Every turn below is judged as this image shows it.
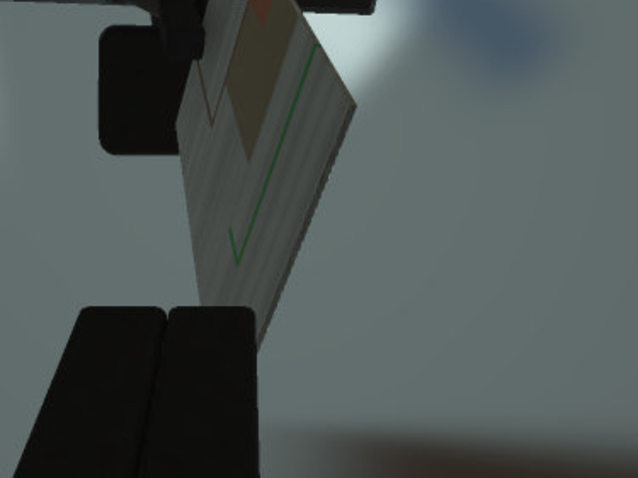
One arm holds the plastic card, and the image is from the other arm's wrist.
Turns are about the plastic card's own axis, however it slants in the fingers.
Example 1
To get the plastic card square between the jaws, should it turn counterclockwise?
Yes
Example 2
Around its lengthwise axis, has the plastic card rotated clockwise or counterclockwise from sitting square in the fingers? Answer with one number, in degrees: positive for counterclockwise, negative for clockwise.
-9.3
